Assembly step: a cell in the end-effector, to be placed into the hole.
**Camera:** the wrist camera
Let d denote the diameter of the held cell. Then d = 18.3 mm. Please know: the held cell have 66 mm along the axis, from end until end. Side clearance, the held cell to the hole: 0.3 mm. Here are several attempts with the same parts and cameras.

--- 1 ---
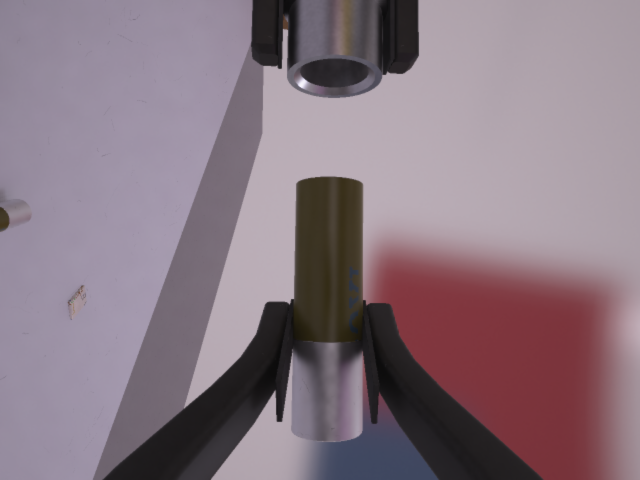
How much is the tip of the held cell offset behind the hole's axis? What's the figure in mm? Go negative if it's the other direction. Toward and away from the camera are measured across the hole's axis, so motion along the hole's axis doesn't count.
1.9

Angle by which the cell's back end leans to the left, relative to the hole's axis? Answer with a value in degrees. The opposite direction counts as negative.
0

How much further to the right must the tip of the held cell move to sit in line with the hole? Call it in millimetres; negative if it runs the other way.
0.9

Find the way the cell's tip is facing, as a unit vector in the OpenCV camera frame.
[0.01, -0.99, 0.10]

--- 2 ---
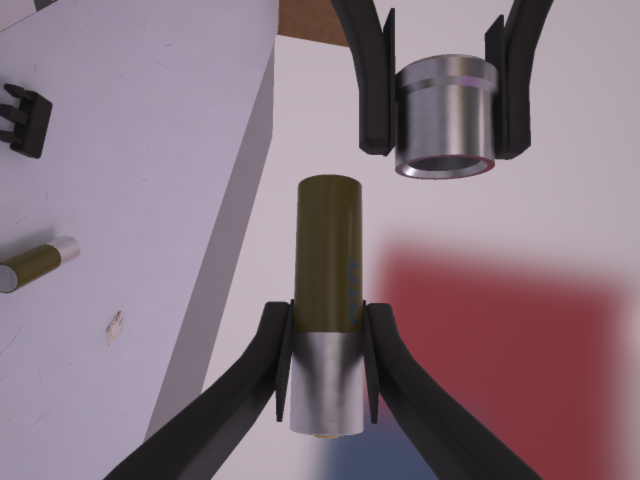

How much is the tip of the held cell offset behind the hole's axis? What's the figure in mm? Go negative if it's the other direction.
2.7

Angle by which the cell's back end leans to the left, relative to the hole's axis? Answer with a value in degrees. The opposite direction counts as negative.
-1

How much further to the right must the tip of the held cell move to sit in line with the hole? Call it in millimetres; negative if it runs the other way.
31.2

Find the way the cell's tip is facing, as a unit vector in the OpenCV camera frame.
[0.02, -0.97, 0.26]
